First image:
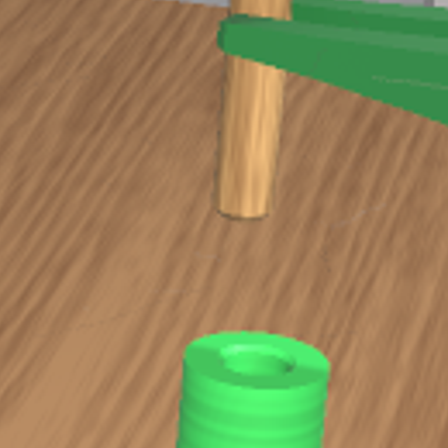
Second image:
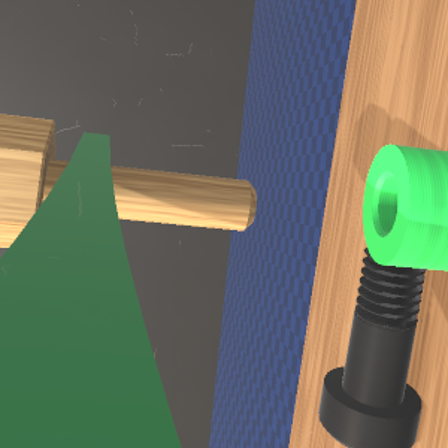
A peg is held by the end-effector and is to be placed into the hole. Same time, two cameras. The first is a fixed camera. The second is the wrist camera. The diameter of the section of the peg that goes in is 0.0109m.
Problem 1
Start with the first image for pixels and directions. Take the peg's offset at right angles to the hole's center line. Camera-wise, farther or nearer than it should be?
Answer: Nearer

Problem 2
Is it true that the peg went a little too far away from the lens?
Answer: No

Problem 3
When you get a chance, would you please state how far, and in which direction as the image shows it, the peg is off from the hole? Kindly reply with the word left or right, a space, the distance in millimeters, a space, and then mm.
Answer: left 4.8 mm
